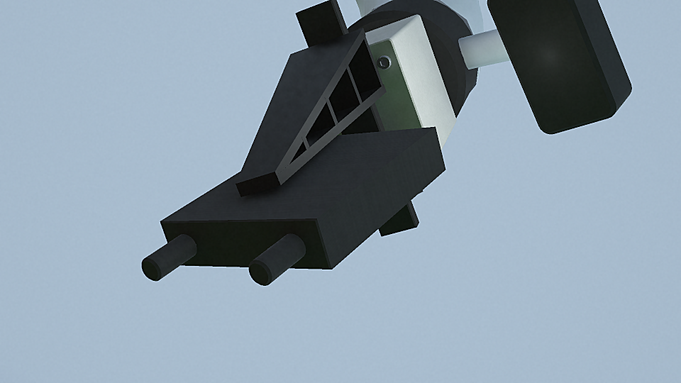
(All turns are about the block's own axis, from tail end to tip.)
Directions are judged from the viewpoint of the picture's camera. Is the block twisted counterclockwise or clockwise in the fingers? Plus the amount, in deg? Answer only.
clockwise, 7°
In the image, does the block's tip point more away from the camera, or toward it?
toward
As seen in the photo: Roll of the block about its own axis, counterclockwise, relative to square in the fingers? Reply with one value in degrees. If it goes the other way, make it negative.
-7
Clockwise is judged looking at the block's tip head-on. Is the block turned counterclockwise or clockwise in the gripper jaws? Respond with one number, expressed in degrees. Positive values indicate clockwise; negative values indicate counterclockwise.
7
